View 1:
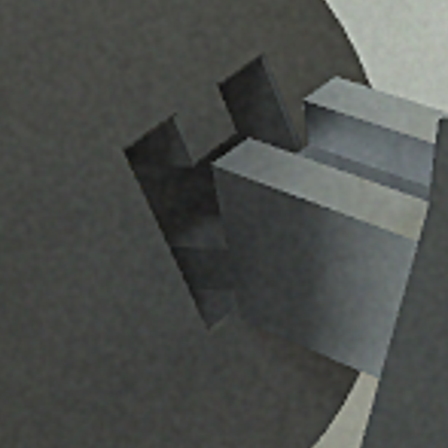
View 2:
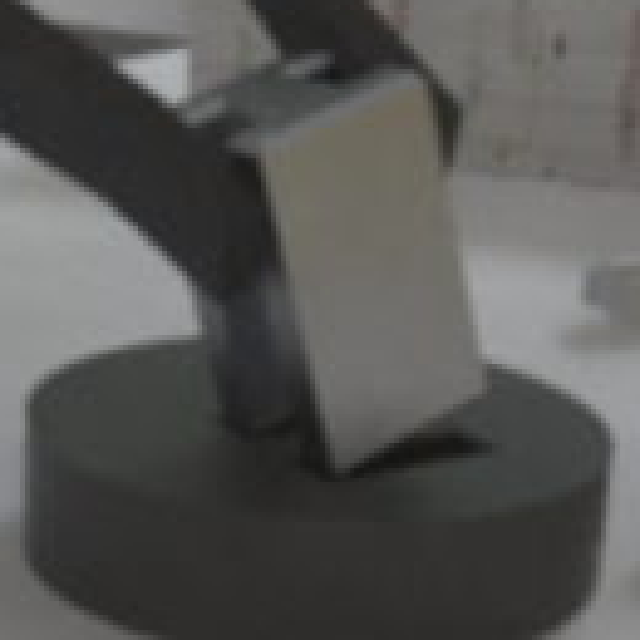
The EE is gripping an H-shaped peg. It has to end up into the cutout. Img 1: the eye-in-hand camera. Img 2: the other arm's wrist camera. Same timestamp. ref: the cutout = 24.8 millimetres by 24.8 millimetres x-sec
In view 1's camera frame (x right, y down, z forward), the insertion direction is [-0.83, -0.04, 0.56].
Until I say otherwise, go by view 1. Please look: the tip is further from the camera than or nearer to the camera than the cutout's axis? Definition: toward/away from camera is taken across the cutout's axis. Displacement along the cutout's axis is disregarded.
Further
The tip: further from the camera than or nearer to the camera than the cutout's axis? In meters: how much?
Further, 0.0037 m
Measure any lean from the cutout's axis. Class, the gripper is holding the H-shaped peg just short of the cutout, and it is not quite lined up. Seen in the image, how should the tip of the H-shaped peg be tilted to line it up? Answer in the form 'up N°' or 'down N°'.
down 17°
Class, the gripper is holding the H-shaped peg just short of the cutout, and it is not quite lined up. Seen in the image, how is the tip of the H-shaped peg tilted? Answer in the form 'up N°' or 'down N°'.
up 17°
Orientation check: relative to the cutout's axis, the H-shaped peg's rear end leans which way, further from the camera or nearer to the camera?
Further
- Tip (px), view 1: (280, 194)
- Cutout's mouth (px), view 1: (238, 191)
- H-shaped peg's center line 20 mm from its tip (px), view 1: (411, 243)
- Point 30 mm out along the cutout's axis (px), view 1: (427, 193)
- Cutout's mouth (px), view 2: (352, 433)
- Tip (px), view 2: (355, 414)
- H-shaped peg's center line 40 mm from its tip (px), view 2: (284, 104)
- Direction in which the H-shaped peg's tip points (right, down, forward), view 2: [0.22, 0.87, 0.45]
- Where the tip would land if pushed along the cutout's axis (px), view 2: (353, 443)
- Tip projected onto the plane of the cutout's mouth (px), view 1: (259, 194)
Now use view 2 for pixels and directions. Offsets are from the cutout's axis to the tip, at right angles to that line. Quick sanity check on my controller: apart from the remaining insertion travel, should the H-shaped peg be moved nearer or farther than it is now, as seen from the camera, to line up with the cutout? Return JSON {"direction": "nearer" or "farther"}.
{"direction": "farther"}
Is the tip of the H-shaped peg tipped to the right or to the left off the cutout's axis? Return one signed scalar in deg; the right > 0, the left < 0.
15
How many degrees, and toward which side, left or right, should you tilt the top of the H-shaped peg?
15 degrees, right
